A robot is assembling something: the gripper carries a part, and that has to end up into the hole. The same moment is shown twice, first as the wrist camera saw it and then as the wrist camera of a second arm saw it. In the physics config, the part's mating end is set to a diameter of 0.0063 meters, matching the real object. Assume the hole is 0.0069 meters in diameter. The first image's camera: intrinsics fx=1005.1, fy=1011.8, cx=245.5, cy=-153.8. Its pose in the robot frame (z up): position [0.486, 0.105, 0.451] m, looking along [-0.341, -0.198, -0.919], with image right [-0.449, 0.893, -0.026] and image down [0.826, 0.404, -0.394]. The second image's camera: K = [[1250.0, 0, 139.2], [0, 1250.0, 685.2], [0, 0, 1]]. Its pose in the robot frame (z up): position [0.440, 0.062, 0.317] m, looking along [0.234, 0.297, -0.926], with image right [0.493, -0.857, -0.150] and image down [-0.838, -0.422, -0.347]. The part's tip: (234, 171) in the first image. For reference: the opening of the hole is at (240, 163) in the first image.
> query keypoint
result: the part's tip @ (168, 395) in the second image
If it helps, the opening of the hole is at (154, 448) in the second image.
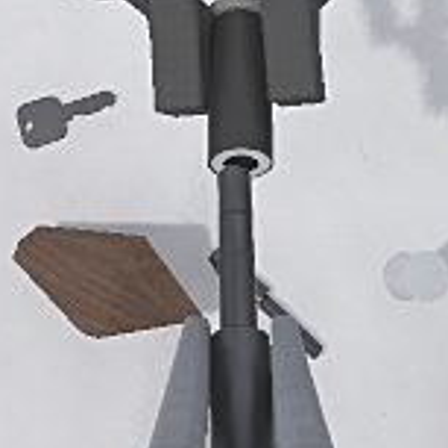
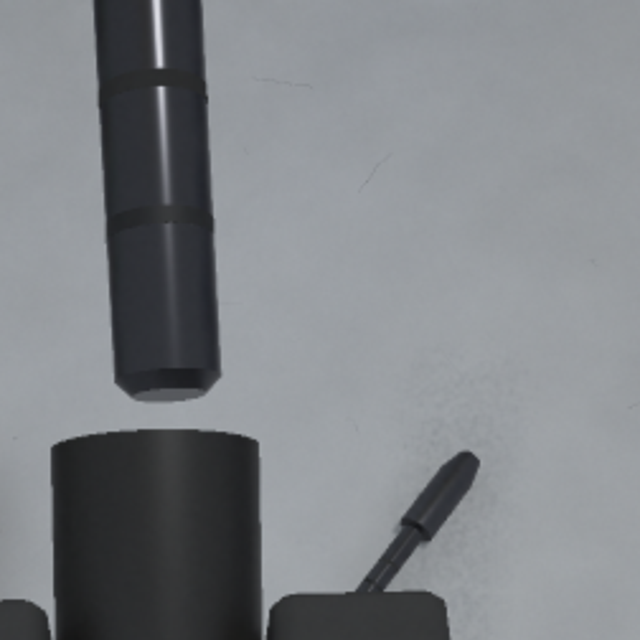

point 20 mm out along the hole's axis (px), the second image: (147, 117)
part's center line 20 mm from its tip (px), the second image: (150, 48)
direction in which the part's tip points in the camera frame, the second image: [0.06, 1.00, 0.05]
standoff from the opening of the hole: 0.27 cm
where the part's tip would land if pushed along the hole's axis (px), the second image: (169, 440)
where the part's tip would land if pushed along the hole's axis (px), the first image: (234, 157)
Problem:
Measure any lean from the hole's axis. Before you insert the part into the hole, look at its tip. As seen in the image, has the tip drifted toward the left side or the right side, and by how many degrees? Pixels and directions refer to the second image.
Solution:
The right side, 1.9 degrees
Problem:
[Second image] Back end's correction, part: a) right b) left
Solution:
a
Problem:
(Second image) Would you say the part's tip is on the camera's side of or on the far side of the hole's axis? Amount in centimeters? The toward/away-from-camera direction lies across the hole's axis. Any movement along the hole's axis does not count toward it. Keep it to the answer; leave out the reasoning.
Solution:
camera's side, 0.25 cm
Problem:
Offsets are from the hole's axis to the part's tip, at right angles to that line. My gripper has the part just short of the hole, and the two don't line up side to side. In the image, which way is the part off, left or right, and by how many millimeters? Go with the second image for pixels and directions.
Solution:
Right, 0.9 mm
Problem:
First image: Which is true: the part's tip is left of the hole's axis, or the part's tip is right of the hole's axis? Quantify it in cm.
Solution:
left, 0.13 cm
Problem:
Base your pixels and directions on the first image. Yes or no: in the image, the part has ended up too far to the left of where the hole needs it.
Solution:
Yes
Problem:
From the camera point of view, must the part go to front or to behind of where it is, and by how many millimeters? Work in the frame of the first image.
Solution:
To behind, 2.3 mm
